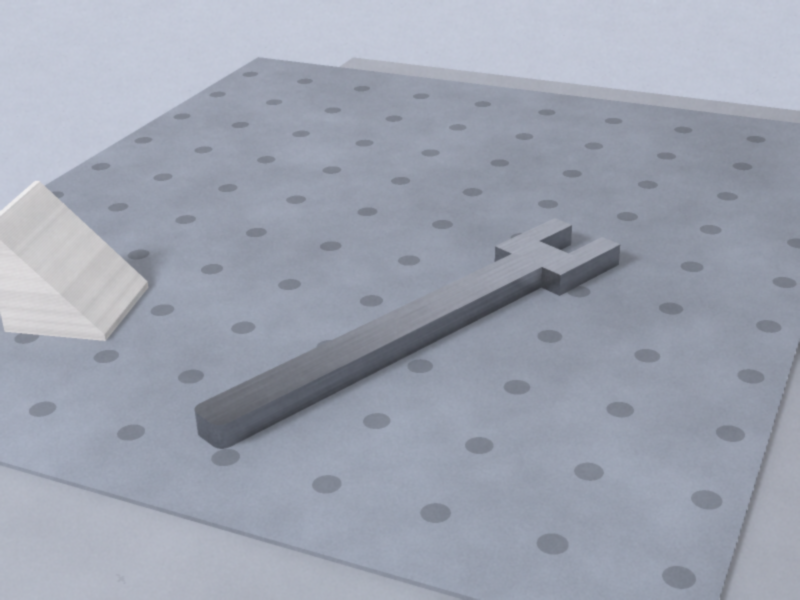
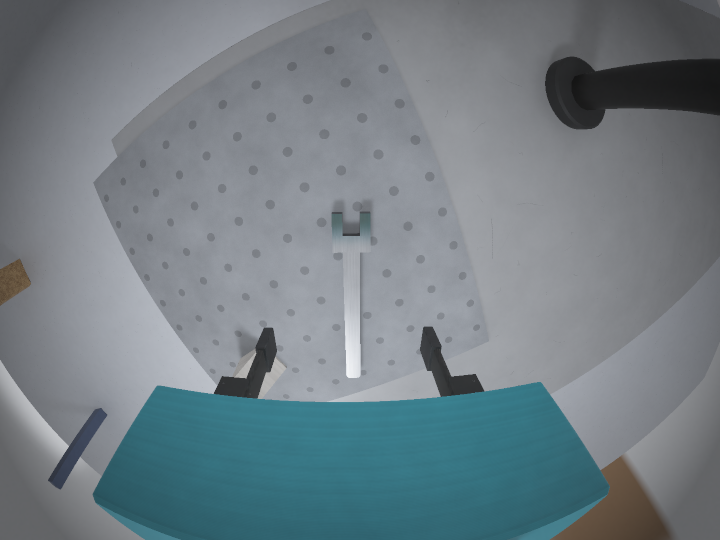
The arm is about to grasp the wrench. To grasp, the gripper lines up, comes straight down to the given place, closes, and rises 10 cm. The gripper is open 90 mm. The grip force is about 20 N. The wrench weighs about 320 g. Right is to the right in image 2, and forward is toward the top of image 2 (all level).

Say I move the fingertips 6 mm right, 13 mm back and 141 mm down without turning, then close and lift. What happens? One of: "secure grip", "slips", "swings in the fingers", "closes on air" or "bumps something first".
secure grip

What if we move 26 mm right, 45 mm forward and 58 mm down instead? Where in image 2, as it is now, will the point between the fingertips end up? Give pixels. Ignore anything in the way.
(382, 241)

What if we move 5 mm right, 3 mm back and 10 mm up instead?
(357, 354)

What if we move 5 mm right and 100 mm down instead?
(352, 275)

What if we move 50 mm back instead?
(350, 397)
